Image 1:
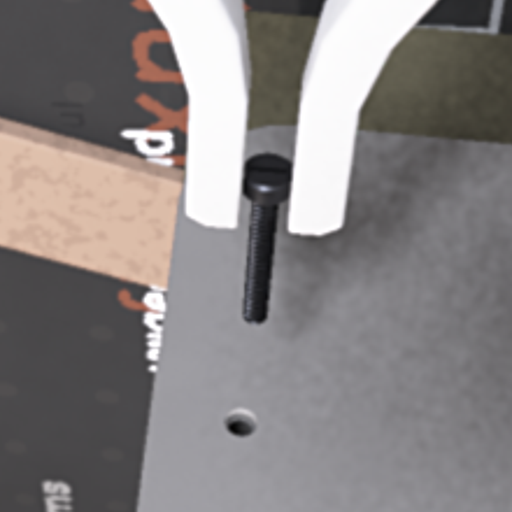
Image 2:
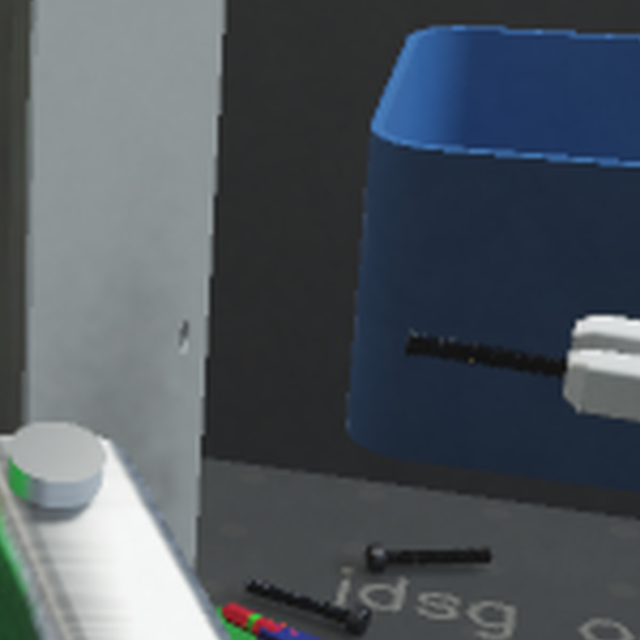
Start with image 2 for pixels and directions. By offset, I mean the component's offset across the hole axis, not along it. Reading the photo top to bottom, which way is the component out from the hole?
Toward the top
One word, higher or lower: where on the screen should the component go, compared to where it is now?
lower
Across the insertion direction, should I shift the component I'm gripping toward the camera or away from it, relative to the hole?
I should shift it away from the camera.
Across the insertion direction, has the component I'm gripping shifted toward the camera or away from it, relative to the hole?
It has shifted toward the camera.
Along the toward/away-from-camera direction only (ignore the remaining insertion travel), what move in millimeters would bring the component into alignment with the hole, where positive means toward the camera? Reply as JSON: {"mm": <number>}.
{"mm": -1}
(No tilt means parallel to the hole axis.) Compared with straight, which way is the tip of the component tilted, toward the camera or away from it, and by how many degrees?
Toward the camera, 2°
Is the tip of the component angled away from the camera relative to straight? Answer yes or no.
no
